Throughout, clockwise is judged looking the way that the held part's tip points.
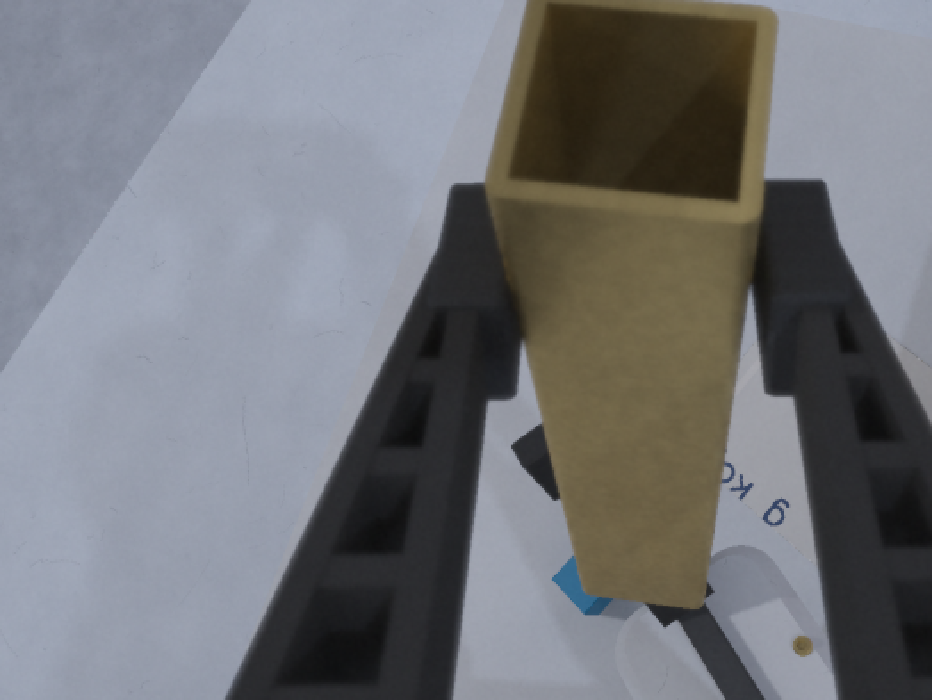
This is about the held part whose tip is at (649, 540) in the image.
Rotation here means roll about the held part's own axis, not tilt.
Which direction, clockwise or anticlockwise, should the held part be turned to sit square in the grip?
Anticlockwise
